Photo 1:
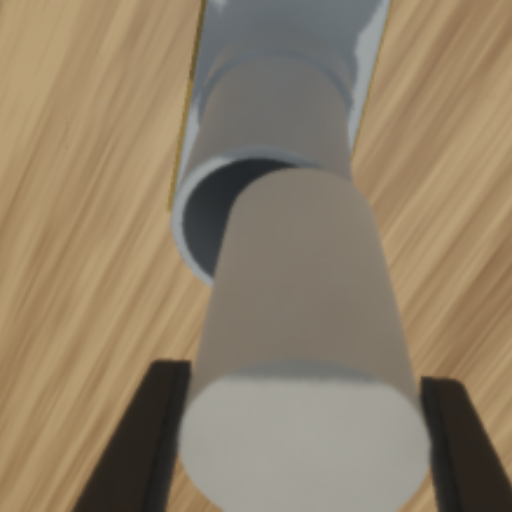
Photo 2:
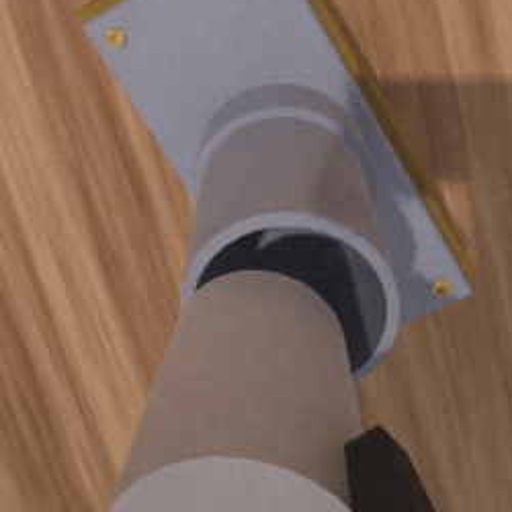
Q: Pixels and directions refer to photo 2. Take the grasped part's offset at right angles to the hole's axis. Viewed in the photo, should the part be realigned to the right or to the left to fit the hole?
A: Right
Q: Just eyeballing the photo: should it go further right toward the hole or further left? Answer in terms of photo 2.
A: It should go further right.
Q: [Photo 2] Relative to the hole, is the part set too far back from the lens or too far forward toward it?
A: Too far back from the lens, 5.4 mm.
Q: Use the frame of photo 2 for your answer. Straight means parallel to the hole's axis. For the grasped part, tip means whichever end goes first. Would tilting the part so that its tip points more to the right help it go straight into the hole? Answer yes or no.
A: no
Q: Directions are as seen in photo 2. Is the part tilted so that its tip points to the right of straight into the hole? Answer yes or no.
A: yes
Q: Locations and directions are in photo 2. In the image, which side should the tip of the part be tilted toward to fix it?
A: Left
